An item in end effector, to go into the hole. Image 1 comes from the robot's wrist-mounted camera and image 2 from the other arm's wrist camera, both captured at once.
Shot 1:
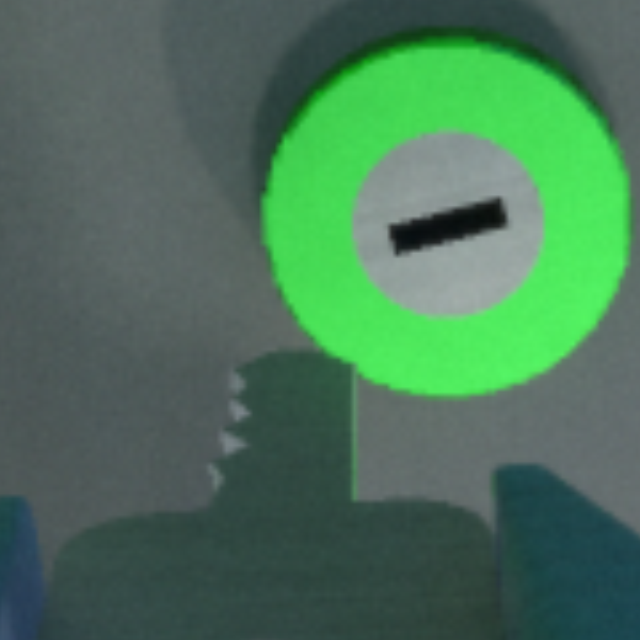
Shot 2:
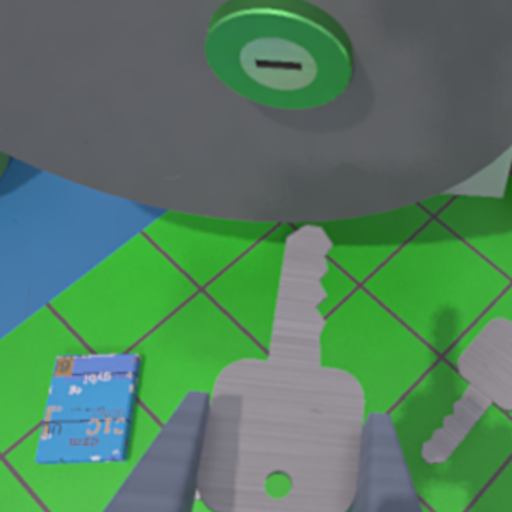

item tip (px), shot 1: (291, 364)
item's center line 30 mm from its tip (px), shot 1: (276, 568)
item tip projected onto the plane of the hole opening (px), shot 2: (333, 83)

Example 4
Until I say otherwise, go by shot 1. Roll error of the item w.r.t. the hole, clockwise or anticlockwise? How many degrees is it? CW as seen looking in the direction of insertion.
clockwise, 11.5°
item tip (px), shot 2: (313, 228)
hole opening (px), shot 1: (448, 226)
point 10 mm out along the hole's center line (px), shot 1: (451, 270)
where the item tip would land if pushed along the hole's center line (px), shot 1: (302, 205)
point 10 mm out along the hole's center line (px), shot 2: (271, 106)
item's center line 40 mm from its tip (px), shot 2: (281, 462)

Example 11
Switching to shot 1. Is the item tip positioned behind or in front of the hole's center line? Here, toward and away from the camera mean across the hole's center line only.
in front

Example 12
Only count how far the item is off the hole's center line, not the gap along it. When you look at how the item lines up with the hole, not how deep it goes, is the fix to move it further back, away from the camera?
Yes

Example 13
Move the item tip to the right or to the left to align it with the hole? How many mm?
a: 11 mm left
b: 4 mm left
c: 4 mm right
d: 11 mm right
d
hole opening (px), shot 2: (278, 64)
